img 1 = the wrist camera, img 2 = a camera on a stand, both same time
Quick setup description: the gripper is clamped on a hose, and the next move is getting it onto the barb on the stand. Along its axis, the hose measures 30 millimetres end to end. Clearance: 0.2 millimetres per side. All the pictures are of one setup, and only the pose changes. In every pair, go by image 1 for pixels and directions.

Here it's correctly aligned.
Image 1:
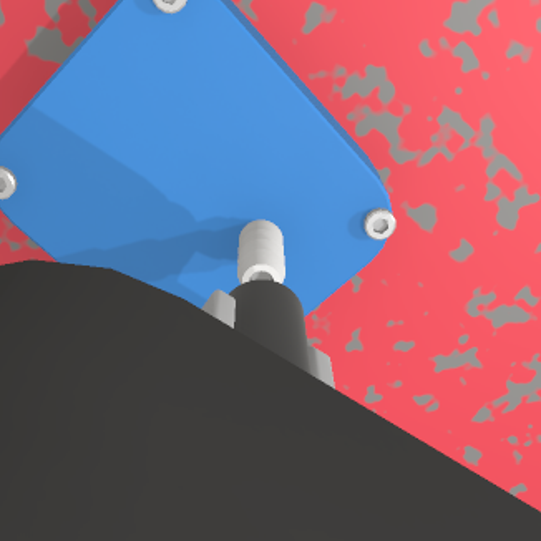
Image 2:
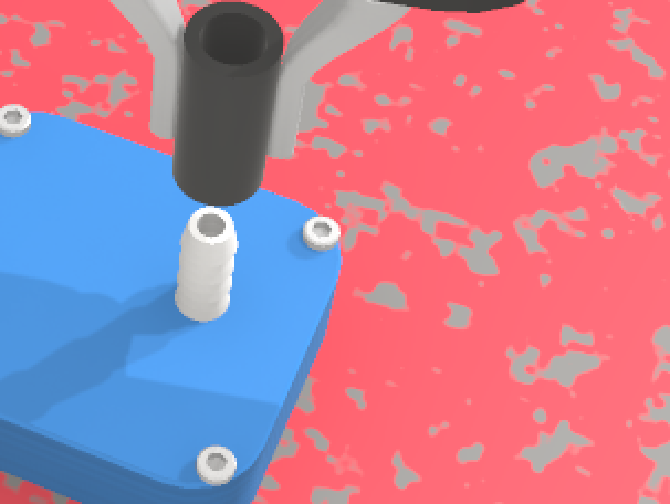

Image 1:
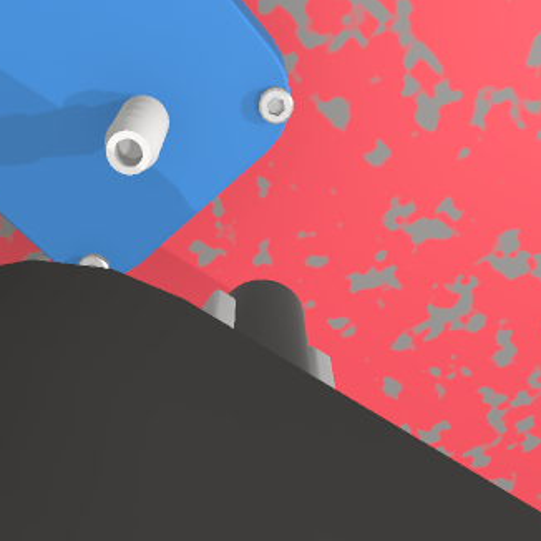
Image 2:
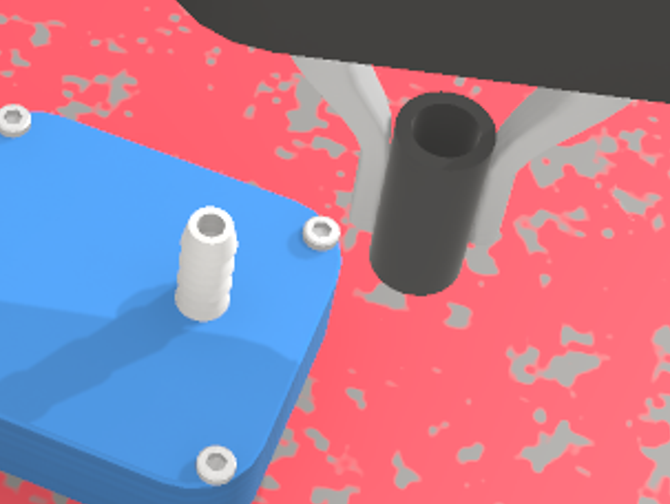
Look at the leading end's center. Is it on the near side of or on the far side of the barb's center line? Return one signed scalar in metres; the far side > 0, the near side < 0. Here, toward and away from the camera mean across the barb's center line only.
0.0192

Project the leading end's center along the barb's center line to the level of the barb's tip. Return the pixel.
[261, 290]

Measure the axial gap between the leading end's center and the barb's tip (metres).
0.0105 m

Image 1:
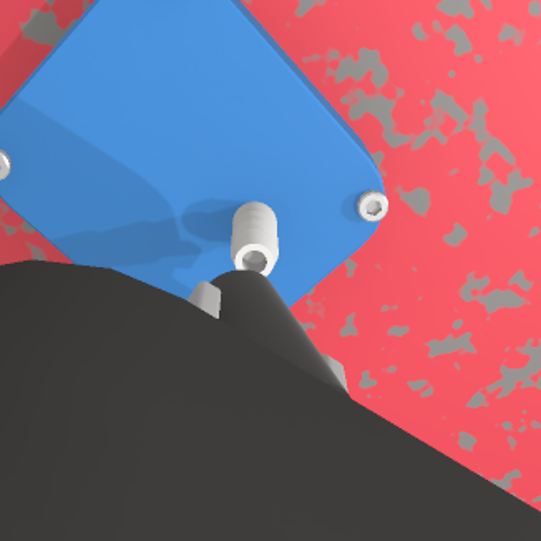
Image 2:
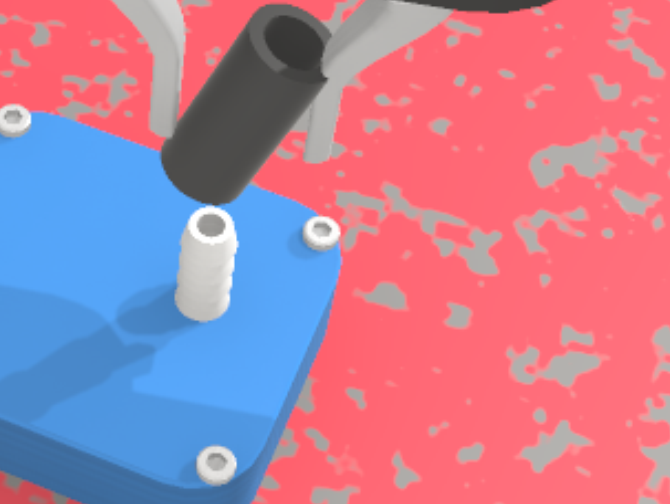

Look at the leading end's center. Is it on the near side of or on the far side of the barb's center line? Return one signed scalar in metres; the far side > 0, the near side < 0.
0.0007

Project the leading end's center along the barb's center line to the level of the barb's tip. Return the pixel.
[237, 265]

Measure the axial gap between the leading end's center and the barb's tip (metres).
0.0174 m

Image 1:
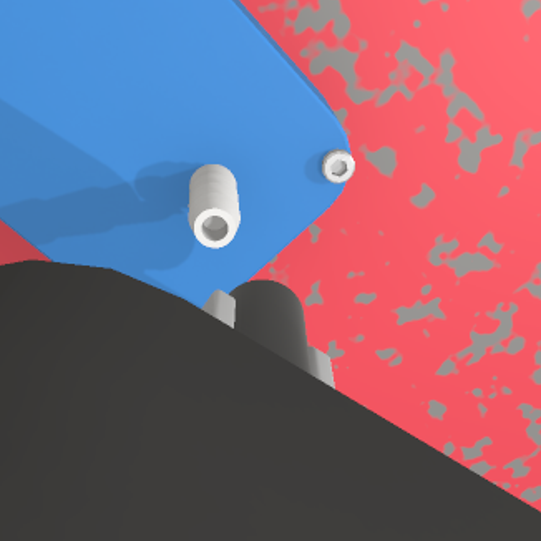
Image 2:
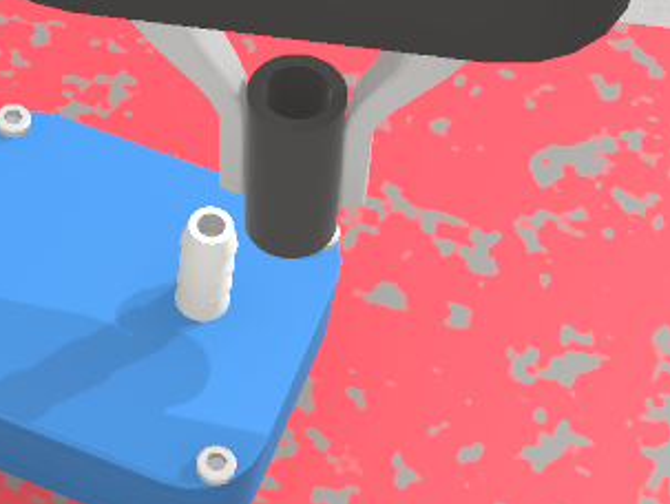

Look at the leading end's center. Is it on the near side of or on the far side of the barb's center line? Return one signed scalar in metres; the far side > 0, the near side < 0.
0.0114

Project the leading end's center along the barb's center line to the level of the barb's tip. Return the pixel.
[257, 286]

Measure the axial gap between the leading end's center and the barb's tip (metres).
0.0117 m
